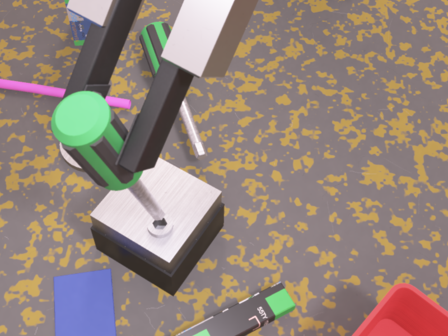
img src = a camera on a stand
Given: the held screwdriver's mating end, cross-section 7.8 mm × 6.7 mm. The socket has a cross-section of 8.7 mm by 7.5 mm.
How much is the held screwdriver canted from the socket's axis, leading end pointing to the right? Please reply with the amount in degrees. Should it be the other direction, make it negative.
+12.5
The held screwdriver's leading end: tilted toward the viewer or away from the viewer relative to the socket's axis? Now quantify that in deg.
9.2° away
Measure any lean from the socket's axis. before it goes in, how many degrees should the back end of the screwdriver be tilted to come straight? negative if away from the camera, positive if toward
-9.2°
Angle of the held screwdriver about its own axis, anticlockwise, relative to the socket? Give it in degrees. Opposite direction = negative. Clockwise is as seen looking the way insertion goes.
-0.4
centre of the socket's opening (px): (159, 223)
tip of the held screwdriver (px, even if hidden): (158, 214)
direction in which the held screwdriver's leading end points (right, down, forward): [0.19, 0.42, 0.89]
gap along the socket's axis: 0.0100 m
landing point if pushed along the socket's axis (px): (159, 223)
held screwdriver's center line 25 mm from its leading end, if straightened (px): (155, 190)
